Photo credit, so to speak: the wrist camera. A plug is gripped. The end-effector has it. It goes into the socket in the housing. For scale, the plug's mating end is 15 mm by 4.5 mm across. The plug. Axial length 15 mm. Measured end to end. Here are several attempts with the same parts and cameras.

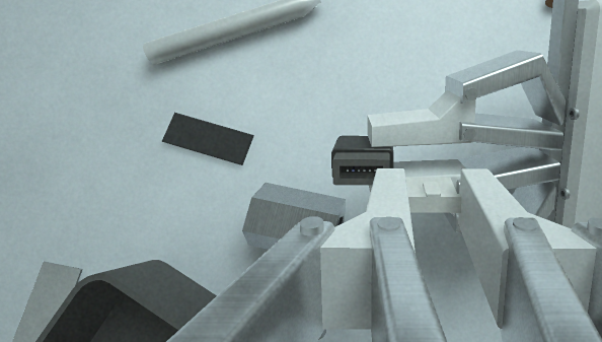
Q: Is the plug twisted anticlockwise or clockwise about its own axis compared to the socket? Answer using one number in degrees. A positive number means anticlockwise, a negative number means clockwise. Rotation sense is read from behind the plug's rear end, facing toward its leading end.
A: 0

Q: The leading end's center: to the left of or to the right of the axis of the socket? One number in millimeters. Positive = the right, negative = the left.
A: 22.2

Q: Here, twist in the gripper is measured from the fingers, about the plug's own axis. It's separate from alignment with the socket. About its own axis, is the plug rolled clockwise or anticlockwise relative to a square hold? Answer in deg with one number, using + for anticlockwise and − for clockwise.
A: 0

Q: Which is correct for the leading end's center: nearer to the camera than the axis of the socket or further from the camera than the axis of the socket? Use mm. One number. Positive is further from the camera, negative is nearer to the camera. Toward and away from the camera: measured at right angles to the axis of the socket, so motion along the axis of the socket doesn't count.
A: 1.9

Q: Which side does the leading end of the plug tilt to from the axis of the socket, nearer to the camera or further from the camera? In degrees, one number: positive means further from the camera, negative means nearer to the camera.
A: 0

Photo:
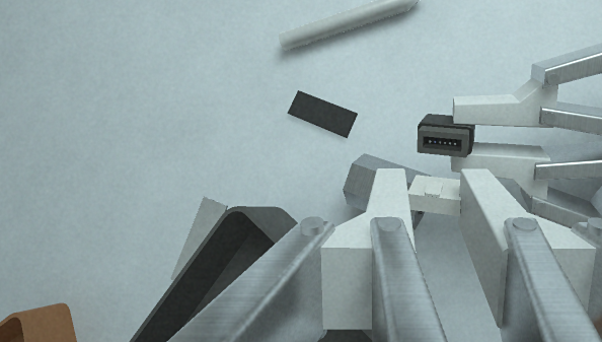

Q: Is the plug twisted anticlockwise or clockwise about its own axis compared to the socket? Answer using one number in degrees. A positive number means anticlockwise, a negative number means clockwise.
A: 0

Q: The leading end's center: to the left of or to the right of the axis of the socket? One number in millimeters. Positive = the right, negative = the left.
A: 4.3

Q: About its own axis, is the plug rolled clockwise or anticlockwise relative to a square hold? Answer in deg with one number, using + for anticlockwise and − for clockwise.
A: 0

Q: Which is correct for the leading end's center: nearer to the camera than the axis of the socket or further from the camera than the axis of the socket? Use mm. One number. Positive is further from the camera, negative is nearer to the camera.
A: 4.2
